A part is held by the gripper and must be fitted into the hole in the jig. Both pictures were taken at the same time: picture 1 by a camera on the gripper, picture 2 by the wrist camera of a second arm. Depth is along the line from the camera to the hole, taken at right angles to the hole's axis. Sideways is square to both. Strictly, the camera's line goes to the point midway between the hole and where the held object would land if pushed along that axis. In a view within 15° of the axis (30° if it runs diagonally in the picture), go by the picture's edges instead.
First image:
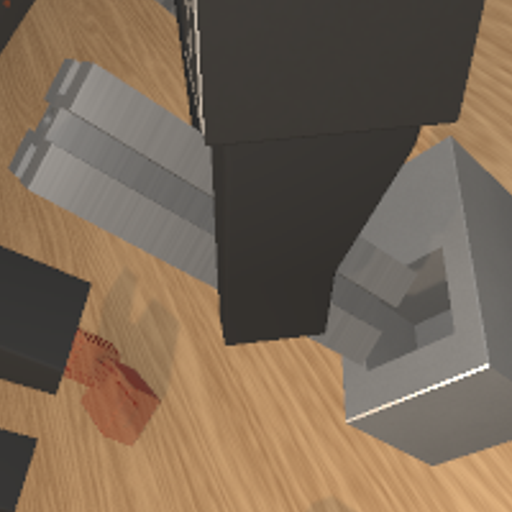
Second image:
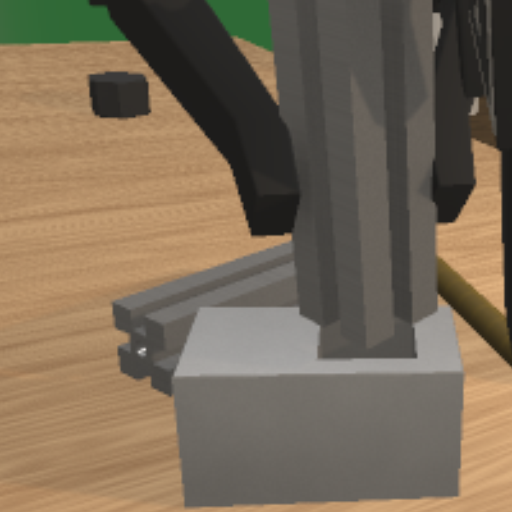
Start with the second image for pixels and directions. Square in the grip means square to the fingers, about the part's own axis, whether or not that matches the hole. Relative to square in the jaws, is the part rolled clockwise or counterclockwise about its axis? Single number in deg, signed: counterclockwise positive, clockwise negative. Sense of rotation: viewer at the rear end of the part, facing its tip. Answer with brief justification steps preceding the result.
Across its tip, its midline runs from (332, 332) to (403, 295)
Square in the fingers, that would run from (321, 321) to (415, 305)
So it's rolled about 29° counterclockwise
Answer: 29
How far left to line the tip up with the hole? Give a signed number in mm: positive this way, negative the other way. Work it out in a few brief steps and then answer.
Tip at (369, 313), hole at (367, 336)
Gap along the axis ≈ 7.8 mm
Pushed straight in, it lands at (369, 346)
Its miss has a component of 2.0 px right
Scale that way ≈ 4.74 px/mm
Offset = 2.0 / 4.74 = 0.4 mm
Answer: 0.4
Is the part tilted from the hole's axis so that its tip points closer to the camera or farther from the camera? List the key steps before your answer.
If it were straight, the part would be seen about 65° from end-on
It's seen about 60° from end-on
Its rear end leans 65 - 60 = 5° closer to the camera, so its tip points farther from the camera
Answer: farther
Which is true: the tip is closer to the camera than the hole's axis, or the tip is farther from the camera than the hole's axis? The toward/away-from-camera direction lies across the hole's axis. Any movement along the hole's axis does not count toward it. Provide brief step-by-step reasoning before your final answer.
The second image: tip at (369, 313), hole at (367, 336)
The first image: tip at (361, 304), hole at (404, 309)
Let g be the gap along the axis, d the offset away from the second image's camera, and s the offset to the right in the second image
s ≈ 0.4 mm
In the second image it looks 4.9 mm out along the axis: 0.9 g + 0.45 d = 4.9
In the first image it looks 7.4 mm out along the axis: 0.71 g - 0.44 d - 0.55 s = 7.4
Solving: g = 7.8 mm, d = -4.7 mm
Answer: closer
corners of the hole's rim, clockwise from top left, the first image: (360, 288), (442, 246), (454, 333), (367, 371)
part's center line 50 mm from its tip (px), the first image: (150, 180)
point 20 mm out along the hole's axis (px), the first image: (340, 265)
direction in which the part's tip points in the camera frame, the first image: [0.77, 0.37, 0.53]
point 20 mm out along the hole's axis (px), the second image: (367, 250)
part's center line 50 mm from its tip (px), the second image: (355, 76)
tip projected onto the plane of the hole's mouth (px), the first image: (385, 320)
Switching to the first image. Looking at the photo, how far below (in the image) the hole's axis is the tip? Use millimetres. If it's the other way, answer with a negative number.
3.9
